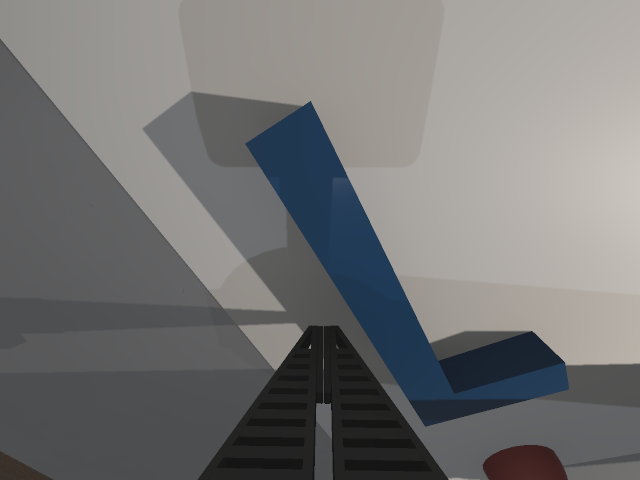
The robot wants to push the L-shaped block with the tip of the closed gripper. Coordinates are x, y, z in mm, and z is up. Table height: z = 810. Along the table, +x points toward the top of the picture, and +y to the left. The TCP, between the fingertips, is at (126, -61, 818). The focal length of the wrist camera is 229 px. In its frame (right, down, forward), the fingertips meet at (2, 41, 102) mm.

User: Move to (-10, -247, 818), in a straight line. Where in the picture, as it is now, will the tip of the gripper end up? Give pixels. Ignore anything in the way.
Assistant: (592, 479)

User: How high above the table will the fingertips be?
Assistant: 8 mm

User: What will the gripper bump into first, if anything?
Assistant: The L-shaped block

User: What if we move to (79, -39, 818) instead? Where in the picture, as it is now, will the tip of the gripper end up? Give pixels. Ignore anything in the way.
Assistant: (280, 395)

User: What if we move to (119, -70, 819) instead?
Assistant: (343, 343)

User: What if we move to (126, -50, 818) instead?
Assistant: (297, 330)

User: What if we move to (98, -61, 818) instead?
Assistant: (323, 373)
